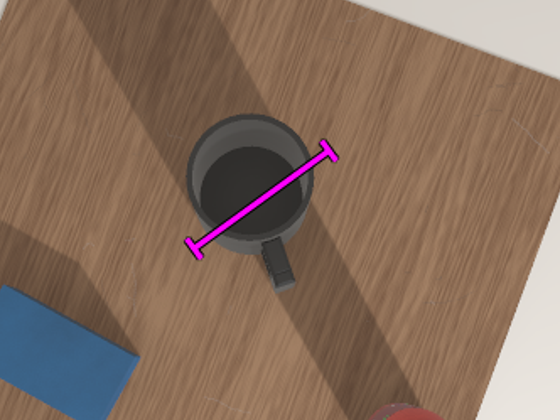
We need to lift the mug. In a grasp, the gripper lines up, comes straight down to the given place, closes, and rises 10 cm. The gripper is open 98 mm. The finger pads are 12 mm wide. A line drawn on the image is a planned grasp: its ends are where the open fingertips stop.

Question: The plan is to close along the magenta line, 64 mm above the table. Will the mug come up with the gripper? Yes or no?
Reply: Yes
